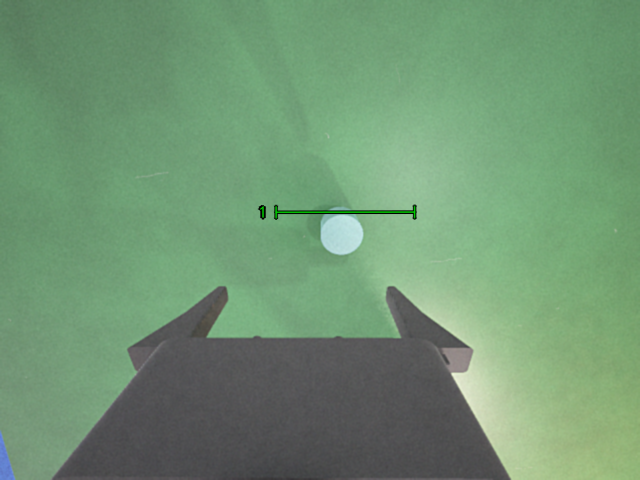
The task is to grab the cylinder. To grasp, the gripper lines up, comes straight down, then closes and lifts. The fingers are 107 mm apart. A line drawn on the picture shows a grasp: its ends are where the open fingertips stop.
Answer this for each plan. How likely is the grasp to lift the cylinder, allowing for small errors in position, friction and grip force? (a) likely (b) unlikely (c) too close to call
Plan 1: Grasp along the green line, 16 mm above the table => b
